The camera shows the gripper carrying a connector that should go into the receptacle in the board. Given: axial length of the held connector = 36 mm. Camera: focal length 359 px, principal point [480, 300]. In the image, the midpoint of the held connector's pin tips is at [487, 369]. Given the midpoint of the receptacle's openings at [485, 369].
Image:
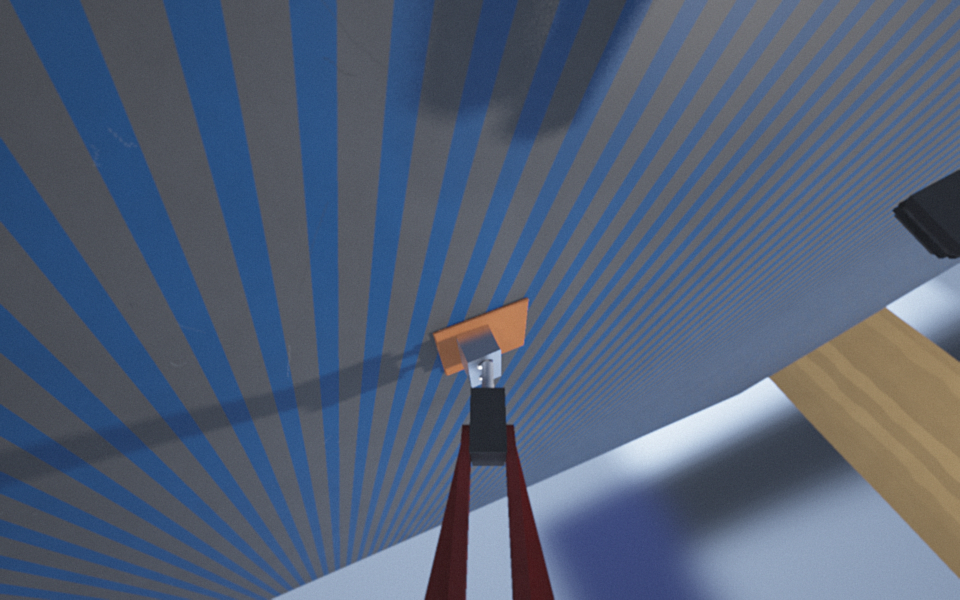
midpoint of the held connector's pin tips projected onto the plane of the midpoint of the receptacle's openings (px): [486, 367]
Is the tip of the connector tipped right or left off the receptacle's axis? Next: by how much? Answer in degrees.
right, 22.8°
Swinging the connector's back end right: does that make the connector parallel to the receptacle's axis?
yes
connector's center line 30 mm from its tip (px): [488, 444]
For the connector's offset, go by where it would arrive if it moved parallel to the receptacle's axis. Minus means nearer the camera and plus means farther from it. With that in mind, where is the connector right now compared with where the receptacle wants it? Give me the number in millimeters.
-2.2 mm
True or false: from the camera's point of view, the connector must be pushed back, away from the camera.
True
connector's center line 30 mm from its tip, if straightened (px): [518, 437]
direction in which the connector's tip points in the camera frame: [0.00, -0.83, 0.56]
